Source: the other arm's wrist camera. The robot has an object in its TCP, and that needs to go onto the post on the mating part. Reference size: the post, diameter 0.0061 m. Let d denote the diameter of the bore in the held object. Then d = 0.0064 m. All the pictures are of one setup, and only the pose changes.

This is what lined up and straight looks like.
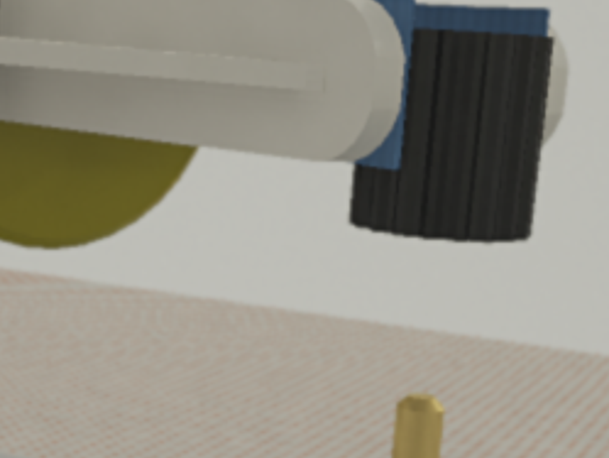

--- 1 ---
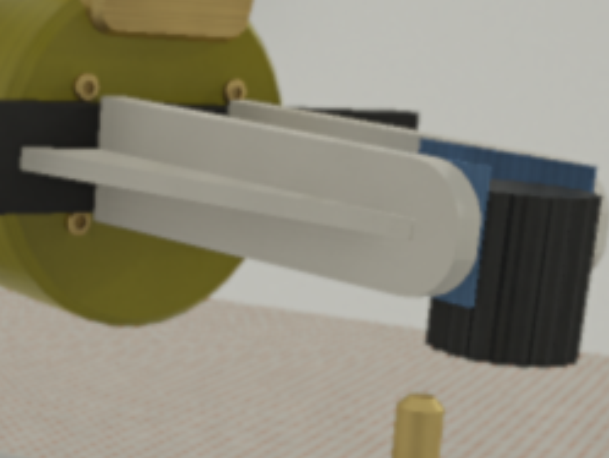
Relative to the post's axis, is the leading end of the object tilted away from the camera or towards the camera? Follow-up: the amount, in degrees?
0°
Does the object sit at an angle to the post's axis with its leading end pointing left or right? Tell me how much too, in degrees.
left, 1°
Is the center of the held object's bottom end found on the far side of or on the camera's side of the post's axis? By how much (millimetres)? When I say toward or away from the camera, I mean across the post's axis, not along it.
far side, 32.8 mm
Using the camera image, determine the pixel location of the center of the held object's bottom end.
[500, 350]
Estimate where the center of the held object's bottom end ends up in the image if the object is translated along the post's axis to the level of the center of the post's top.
[500, 353]
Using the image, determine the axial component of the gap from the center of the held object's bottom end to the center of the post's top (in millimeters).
0.4 mm
